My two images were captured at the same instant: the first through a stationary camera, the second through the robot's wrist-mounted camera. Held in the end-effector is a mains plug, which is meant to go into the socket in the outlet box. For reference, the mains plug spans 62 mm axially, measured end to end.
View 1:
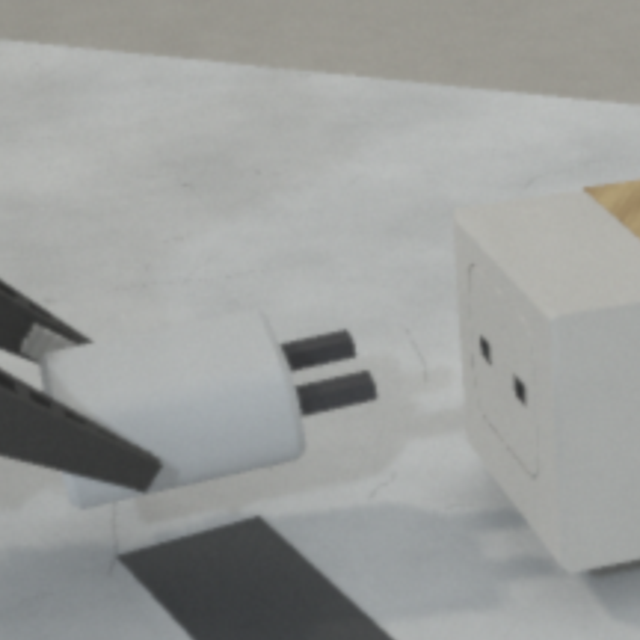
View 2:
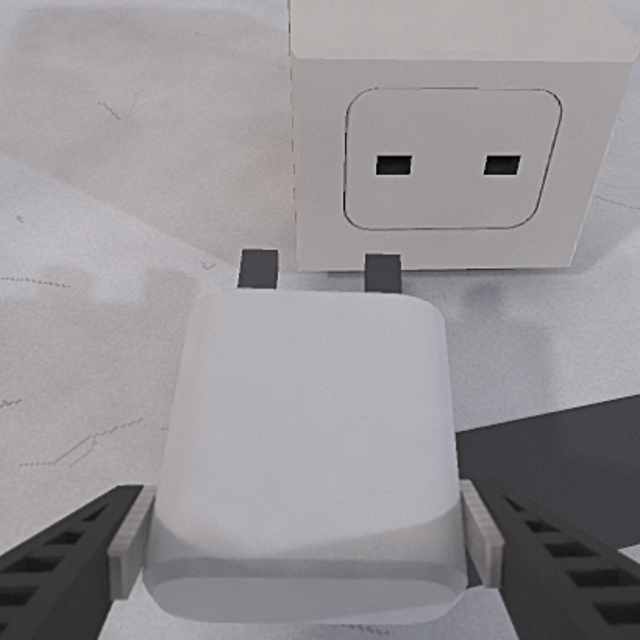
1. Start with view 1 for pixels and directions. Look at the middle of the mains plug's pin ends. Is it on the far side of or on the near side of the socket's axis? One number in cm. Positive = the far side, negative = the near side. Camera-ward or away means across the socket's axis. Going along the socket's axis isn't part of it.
2.58
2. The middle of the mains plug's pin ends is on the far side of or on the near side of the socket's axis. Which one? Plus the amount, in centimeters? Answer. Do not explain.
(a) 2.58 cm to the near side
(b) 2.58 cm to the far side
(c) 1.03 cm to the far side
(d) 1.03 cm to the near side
b
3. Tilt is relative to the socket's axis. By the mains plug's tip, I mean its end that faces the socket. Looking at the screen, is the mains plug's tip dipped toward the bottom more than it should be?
No
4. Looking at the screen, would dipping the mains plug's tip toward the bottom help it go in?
Yes
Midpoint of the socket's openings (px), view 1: (502, 369)
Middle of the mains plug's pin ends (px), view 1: (363, 363)
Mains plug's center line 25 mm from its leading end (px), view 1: (240, 390)
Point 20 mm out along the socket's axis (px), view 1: (403, 386)
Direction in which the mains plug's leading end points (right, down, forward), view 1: [0.94, -0.23, 0.25]
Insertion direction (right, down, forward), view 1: [0.92, -0.17, 0.35]
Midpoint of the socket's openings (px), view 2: (448, 165)
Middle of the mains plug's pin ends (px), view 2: (322, 257)
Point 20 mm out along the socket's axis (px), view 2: (464, 228)
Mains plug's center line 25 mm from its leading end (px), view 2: (316, 370)
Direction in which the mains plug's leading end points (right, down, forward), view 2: [-0.01, -0.79, 0.62]
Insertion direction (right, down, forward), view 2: [-0.08, -0.73, 0.68]
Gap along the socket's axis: 2.15 cm
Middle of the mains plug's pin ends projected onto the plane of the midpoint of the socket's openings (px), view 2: (318, 186)
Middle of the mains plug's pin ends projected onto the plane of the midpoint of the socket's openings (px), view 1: (465, 346)
